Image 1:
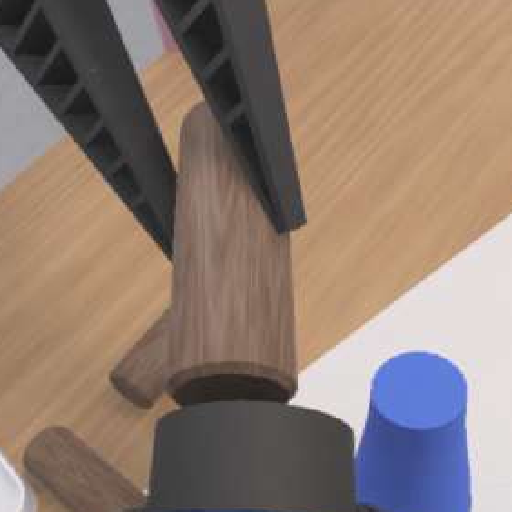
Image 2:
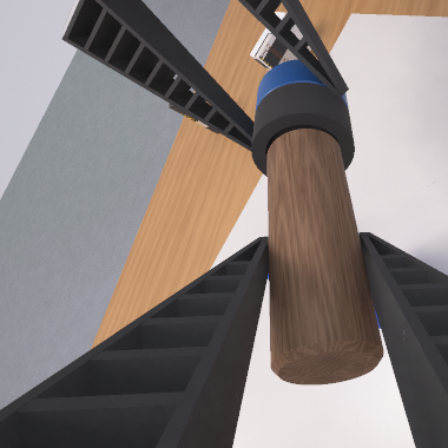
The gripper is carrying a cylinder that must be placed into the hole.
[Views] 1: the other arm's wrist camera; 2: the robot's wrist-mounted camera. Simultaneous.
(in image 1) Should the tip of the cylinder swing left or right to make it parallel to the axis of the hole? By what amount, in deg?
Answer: left, 2.9 degrees
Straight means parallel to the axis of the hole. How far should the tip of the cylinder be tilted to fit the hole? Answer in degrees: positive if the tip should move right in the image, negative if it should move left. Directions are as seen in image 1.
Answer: -2.9°
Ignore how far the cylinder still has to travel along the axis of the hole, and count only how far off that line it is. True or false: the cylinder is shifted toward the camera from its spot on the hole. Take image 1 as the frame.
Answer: True
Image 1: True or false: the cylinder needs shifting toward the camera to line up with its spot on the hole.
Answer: False
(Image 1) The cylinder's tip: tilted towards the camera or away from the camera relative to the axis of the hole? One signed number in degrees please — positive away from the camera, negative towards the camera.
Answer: -2.1
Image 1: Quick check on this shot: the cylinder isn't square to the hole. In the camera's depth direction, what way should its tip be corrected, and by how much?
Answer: Away from the camera, 2.1°
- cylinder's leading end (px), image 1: (231, 398)
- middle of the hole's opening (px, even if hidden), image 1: (254, 435)
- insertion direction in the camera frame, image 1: [-0.05, 0.92, -0.38]
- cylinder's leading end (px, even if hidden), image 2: (303, 153)
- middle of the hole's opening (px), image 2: (303, 153)
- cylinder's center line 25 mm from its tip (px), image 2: (308, 198)
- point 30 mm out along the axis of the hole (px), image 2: (304, 205)
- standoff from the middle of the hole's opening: 7.7 mm
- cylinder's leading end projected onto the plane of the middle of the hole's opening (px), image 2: (303, 141)
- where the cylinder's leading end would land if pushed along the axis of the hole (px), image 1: (229, 428)
